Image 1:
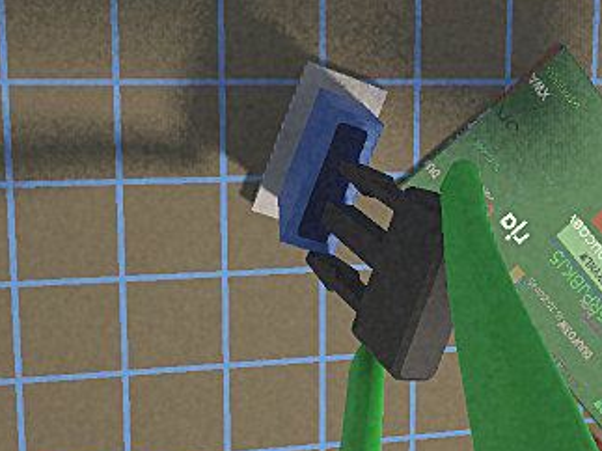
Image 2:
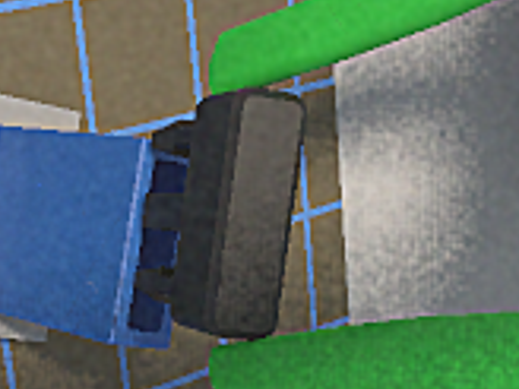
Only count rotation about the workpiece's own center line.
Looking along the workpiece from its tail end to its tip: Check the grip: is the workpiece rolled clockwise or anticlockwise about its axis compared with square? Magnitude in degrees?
4° clockwise

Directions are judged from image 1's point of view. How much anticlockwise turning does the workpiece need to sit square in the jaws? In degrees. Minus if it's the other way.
4

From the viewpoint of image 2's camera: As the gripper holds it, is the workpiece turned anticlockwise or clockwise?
Clockwise
